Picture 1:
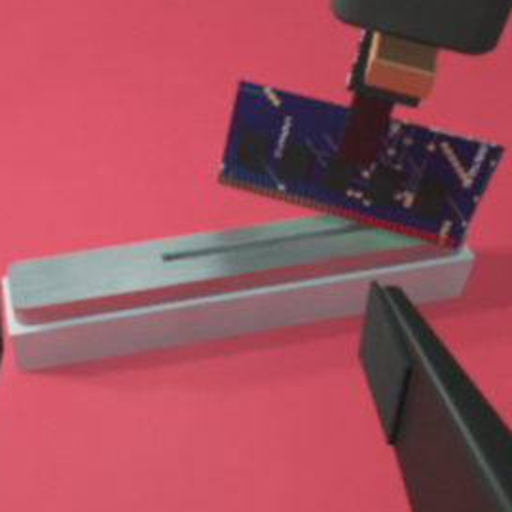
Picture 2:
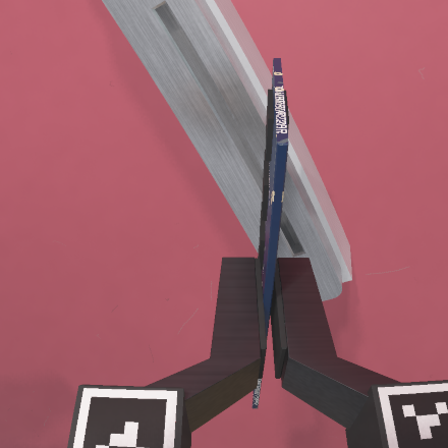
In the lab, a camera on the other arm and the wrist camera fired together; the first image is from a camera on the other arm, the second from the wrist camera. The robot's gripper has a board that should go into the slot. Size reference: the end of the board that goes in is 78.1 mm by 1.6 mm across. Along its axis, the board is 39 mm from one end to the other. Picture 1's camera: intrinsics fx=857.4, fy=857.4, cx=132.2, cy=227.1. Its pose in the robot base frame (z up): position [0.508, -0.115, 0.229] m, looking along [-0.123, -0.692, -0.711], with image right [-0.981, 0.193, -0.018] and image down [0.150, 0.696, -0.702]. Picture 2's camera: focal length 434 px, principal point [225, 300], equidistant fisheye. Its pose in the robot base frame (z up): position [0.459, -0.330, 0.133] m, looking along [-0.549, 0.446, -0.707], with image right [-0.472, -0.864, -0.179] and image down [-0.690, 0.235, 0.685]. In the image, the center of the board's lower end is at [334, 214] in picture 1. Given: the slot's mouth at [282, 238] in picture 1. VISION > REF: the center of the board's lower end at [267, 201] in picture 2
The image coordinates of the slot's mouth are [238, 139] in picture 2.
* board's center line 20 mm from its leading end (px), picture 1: [350, 165]
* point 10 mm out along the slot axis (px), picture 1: [286, 216]
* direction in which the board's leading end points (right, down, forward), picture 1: [-0.10, 0.74, 0.66]
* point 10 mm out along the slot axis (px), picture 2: [231, 155]
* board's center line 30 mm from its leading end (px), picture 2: [266, 286]
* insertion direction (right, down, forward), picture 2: [0.18, -0.68, 0.71]
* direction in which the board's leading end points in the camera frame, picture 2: [0.08, -0.76, 0.65]
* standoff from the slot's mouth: 6.3 mm
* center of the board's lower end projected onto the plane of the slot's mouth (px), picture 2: [269, 190]
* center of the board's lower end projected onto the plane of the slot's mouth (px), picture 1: [331, 228]
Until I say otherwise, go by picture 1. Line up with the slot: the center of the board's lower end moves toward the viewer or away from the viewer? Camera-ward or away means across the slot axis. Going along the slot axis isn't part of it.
toward
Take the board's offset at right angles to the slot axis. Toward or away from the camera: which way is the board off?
Away from the camera
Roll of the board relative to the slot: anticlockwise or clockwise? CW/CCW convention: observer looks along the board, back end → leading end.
clockwise
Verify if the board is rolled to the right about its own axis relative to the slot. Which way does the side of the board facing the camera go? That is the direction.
no
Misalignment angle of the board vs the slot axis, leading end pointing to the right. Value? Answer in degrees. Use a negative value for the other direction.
-6
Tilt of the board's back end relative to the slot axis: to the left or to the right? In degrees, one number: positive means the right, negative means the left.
6
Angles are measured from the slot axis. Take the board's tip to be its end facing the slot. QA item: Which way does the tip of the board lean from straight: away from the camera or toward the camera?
The tip leans 6° toward the camera.
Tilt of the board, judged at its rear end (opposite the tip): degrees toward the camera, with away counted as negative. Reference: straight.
-6°
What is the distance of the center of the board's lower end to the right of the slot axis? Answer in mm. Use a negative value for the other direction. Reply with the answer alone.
14.5
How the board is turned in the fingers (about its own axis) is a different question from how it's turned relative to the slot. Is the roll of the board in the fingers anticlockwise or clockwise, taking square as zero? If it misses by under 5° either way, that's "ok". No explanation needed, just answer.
ok
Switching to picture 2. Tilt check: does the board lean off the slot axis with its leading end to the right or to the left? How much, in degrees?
left, 7°
